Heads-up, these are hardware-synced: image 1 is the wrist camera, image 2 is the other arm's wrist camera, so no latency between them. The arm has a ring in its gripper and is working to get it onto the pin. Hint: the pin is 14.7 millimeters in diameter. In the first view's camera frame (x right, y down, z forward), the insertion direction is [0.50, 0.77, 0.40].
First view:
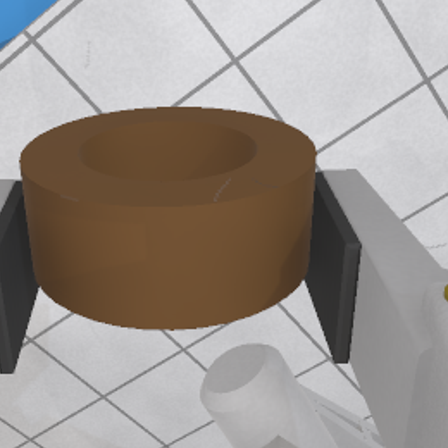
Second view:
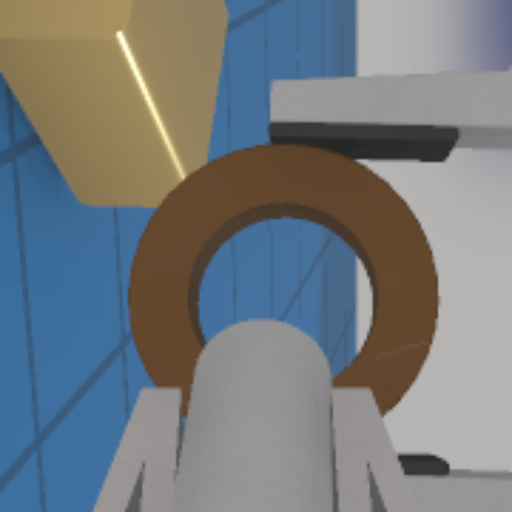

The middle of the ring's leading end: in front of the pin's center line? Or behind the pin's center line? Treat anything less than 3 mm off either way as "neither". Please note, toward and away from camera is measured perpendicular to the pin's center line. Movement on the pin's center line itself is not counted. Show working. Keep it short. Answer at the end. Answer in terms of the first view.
The first view: leading end at (170, 256), pin at (234, 367)
The second view: leading end at (282, 297), pin at (263, 372)
Let g be the gap along the axis, d the offset away from the first view's camera, and s the offset to the right in the first view
s ≈ 1.2 mm
In the first view it looks 18.0 mm out along the axis: 0.83 g + 0.55 d = 18.0
In the second view it looks 1.6 mm across the axis (right is positive): -0.98 d - 0.19 s = 1.6
Solving: g = 22.9 mm, d = -1.9 mm
Answer: neither
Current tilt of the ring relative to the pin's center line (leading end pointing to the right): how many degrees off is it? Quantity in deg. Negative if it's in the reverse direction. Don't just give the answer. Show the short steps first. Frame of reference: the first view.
Leading end at (170, 256)
10 mm back along its center line: (169, 191)
If it were straight, that would be at (134, 199)
The difference has a component of 33.7 px to the right
At about 7.34 px/mm, that's 33.7 / 7.34 = 4.6 mm
Its back end leans asin(4.6 / 10) = 27° that way, so its leading end points to the left
Answer: -27
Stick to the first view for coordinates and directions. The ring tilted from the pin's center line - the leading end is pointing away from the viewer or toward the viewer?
Away
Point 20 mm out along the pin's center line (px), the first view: (171, 271)
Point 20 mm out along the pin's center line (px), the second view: (269, 295)
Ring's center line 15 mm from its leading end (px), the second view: (285, 304)
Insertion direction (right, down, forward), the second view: [-0.04, 0.45, -0.89]
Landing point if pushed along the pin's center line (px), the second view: (277, 385)
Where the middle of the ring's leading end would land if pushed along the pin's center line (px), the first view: (244, 369)
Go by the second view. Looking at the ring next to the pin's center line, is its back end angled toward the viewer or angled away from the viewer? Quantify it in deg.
Away, 28 degrees
